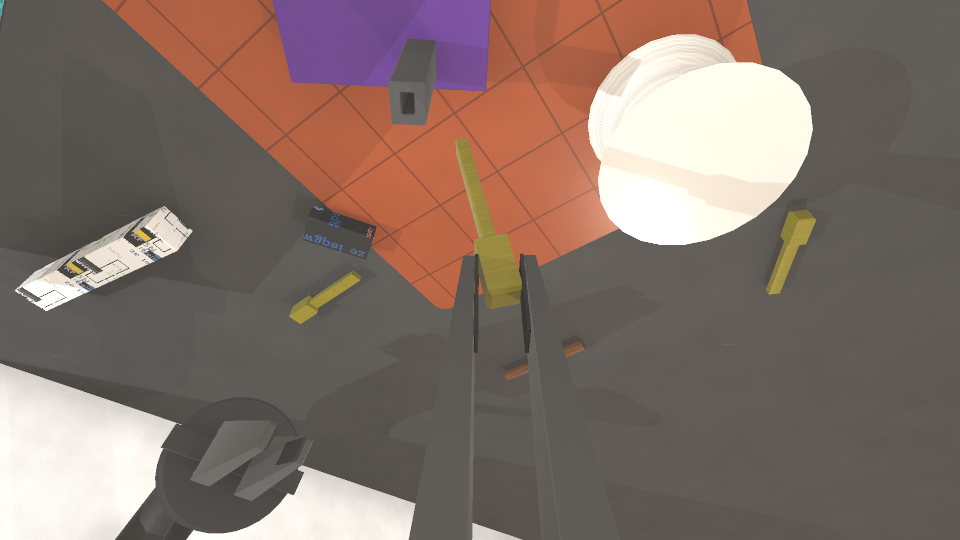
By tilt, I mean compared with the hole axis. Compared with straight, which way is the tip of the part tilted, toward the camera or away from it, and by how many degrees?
Toward the camera, 12°
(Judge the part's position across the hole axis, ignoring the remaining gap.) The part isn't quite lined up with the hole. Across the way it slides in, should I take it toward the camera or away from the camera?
toward
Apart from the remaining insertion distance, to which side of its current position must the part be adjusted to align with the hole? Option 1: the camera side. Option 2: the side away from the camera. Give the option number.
1
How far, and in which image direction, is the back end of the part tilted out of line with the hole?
16° to the right
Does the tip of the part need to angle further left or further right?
Further right
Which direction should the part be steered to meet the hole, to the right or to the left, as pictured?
It should be steered to the left.
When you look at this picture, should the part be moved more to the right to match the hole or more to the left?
left
